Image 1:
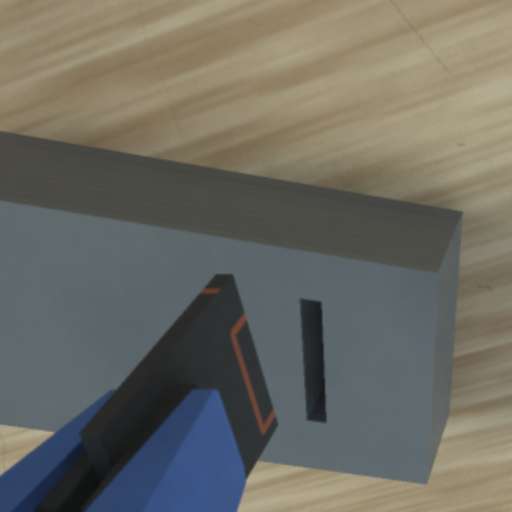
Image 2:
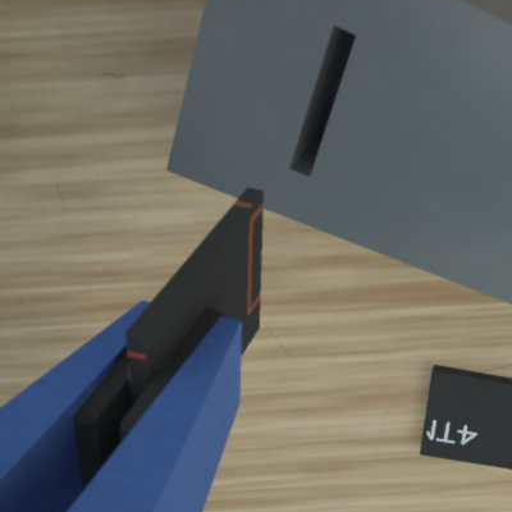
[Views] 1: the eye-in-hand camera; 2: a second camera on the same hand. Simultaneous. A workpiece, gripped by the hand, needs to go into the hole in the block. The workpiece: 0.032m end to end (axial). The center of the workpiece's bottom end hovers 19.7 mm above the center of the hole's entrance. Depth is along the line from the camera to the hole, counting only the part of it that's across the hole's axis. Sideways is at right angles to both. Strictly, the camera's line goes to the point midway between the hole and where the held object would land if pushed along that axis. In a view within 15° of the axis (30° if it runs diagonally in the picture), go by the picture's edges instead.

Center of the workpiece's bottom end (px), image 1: (249, 352)
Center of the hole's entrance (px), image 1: (313, 363)
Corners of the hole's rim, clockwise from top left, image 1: (299, 298), (321, 301), (326, 423), (306, 420)
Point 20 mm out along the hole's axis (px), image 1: (268, 449)
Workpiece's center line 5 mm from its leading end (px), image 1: (234, 374)
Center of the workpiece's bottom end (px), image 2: (254, 260)
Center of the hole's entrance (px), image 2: (321, 104)
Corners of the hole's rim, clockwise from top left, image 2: (333, 25), (356, 35), (309, 177), (289, 168)
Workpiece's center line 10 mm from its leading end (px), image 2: (224, 301)
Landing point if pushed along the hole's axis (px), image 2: (300, 199)
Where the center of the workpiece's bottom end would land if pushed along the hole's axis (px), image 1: (300, 273)

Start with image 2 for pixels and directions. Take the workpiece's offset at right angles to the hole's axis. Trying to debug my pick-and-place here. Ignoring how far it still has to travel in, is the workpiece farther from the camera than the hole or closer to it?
Farther

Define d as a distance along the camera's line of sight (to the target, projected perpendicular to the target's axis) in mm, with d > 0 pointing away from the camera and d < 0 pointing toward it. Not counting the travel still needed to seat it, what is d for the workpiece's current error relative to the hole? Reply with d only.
15.9

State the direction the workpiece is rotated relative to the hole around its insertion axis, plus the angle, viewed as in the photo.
counterclockwise, 11°

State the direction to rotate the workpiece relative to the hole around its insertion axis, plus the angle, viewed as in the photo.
clockwise, 11°

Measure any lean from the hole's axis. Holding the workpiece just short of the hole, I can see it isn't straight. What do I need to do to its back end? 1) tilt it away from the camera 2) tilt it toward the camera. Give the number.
2

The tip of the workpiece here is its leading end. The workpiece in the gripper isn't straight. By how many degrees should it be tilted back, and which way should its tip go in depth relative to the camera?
3°, tip away from the camera
